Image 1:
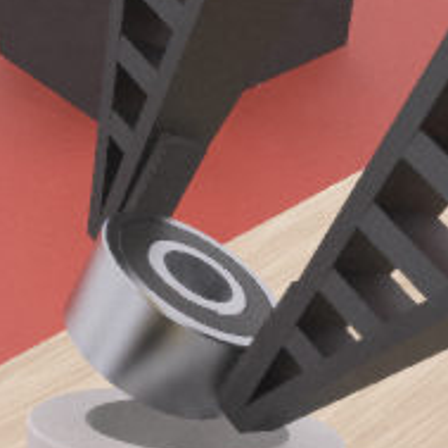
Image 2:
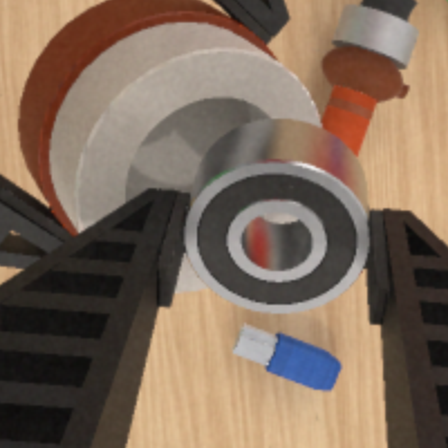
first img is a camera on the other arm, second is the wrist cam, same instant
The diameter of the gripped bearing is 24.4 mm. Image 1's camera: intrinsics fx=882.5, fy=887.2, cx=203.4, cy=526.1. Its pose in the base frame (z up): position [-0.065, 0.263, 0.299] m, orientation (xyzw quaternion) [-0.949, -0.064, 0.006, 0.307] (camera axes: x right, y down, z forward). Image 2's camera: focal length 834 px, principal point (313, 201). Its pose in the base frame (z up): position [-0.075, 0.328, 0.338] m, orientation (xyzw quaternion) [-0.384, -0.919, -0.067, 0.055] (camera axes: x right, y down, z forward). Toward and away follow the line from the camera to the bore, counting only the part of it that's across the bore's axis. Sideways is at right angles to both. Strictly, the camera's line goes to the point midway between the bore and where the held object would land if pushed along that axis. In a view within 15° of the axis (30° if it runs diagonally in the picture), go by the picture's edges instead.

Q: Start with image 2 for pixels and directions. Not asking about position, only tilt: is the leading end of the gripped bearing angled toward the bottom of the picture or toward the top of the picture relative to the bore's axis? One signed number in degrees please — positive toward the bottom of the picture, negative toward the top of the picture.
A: -26
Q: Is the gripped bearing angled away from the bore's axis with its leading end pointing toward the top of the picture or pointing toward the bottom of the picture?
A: Up
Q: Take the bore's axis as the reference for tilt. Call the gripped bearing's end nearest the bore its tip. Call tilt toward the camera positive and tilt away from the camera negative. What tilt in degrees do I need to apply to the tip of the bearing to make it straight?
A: +19°
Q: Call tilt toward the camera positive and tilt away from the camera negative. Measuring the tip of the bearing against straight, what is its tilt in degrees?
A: -19°
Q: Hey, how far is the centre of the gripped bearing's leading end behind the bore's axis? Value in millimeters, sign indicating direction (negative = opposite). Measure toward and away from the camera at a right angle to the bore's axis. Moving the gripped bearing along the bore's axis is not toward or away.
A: +5
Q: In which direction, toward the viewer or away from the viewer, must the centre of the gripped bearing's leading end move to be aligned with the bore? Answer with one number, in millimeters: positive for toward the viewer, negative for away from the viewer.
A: +5
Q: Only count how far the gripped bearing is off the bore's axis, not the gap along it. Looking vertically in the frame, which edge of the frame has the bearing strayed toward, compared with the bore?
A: The top edge
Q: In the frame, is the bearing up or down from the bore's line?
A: It's up from the line in the frame.
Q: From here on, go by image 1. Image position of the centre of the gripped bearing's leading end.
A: (155, 349)
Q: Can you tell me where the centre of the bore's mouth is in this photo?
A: (187, 423)
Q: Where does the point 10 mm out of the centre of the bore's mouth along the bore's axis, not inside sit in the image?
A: (195, 340)
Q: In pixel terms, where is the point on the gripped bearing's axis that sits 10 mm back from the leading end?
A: (193, 284)
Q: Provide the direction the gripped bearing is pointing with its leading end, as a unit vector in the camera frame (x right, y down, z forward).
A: [-0.49, 0.64, 0.60]
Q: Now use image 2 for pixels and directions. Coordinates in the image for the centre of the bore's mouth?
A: (209, 179)
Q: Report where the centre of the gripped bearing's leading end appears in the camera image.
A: (281, 196)
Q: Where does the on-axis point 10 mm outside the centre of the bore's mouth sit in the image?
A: (240, 211)
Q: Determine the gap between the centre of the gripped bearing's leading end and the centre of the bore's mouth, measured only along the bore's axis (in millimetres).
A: 7 mm
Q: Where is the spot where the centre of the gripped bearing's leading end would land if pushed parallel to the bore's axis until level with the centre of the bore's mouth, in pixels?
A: (256, 173)
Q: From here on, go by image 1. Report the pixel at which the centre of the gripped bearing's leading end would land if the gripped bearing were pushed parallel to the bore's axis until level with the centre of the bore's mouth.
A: (150, 408)
